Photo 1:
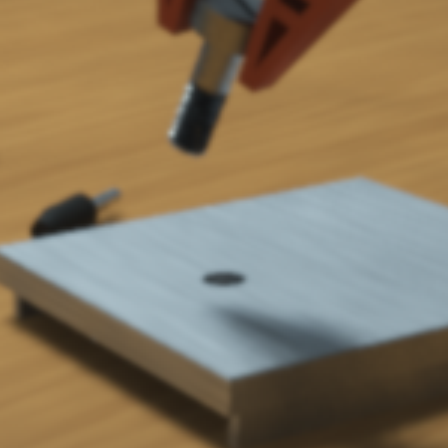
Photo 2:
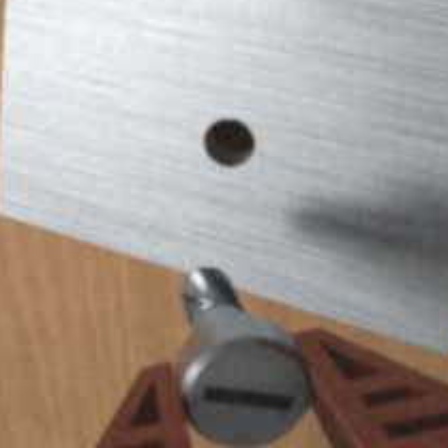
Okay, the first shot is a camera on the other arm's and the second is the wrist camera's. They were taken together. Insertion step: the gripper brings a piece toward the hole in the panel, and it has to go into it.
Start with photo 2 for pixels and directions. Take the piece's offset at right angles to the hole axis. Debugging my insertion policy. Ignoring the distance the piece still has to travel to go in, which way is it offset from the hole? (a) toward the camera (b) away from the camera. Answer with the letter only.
b
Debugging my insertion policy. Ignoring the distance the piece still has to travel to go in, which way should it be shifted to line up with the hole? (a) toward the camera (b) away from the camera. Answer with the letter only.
a
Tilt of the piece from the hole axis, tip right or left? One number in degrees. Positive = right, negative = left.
-18.9
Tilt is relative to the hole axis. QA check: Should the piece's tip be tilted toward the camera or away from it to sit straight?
The tip should be tilted 15.1° toward the camera.
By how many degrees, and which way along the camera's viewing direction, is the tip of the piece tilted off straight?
15.1° away from the camera
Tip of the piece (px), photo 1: (186, 145)
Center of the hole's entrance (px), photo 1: (223, 279)
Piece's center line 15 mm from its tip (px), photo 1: (215, 70)
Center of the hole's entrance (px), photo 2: (228, 143)
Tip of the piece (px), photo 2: (205, 288)
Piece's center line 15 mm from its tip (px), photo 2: (225, 340)
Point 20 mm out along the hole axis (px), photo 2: (202, 185)
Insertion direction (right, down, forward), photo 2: [0.39, -0.40, 0.83]
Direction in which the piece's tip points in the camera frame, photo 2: [0.00, -0.31, 0.95]
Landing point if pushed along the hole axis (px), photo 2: (241, 210)
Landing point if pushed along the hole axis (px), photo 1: (185, 296)
